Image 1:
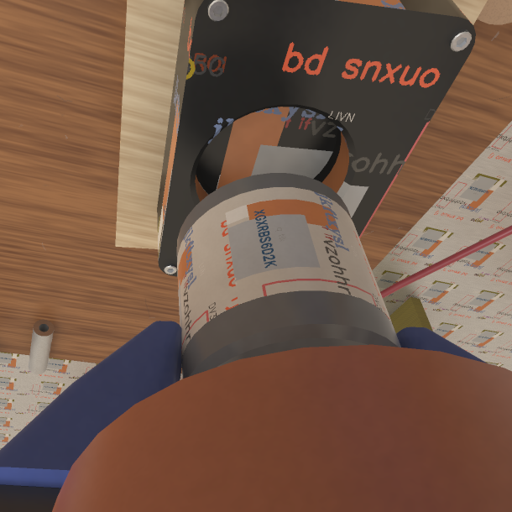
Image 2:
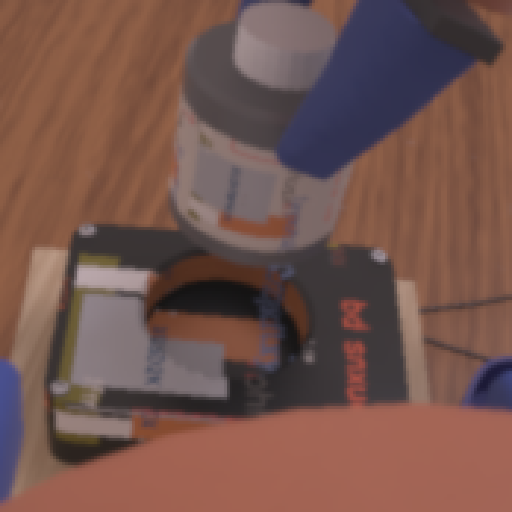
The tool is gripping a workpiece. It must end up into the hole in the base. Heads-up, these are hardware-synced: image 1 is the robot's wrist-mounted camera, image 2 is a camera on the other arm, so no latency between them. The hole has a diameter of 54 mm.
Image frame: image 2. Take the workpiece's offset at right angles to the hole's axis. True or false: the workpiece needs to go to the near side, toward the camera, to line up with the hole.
True

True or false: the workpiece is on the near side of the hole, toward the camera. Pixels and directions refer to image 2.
False

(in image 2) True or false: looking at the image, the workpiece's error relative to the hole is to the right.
True

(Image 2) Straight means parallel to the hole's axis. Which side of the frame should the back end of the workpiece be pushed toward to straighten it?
Left
